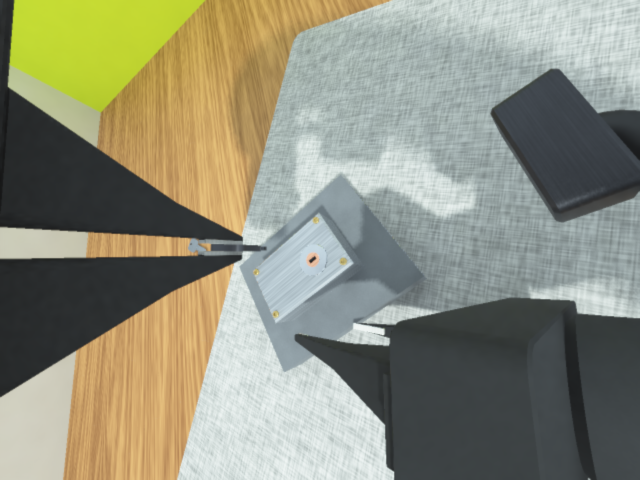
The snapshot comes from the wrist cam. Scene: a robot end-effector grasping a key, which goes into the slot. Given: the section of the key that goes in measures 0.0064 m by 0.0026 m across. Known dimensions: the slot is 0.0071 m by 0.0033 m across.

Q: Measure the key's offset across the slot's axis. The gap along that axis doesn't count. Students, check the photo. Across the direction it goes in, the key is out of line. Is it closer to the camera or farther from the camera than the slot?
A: Farther
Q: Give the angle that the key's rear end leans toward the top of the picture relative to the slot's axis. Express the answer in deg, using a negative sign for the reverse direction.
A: -7
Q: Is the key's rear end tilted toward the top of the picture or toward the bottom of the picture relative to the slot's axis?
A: down
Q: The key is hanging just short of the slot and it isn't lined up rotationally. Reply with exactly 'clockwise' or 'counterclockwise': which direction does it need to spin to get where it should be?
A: counterclockwise
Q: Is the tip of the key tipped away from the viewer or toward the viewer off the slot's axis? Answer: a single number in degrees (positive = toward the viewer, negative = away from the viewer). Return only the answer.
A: -12
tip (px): x=265, y=248
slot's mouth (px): x=312, y=259
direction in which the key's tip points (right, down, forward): [0.30, 0.05, 0.95]
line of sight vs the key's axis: 30°
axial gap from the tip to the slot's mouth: 45.3 mm
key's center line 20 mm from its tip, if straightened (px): x=244, y=243
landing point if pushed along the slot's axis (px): x=300, y=257
